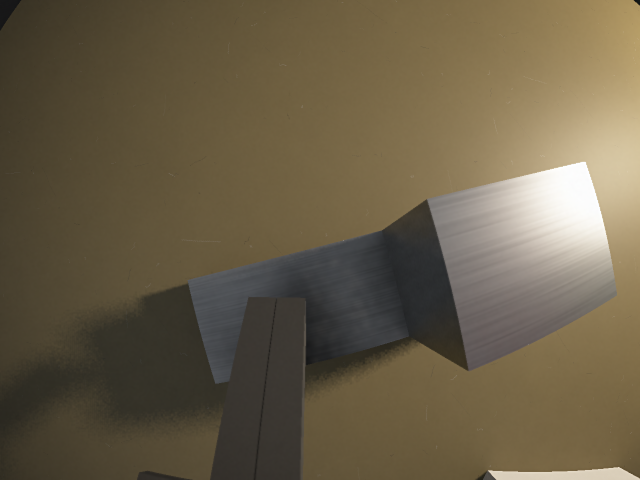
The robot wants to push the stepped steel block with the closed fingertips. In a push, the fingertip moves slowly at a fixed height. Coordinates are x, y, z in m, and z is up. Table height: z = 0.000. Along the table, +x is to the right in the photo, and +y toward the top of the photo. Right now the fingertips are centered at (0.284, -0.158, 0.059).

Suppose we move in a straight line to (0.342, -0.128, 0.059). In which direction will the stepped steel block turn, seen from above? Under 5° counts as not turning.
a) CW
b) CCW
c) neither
a

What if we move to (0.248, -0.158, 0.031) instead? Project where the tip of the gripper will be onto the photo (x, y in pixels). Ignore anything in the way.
(197, 302)

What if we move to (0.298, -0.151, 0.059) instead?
(328, 288)

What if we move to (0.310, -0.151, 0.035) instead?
(358, 285)

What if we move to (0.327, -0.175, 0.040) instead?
(404, 351)
